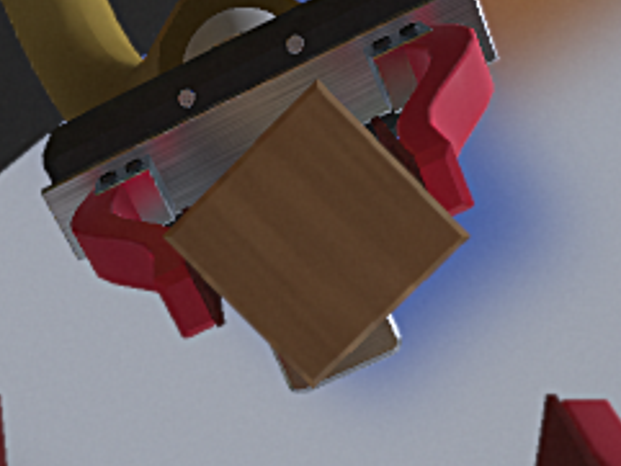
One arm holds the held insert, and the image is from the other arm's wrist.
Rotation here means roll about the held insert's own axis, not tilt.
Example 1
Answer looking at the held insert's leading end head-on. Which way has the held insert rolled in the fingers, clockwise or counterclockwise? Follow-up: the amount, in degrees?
19.9° counterclockwise
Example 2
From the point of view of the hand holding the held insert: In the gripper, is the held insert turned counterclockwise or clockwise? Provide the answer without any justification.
clockwise
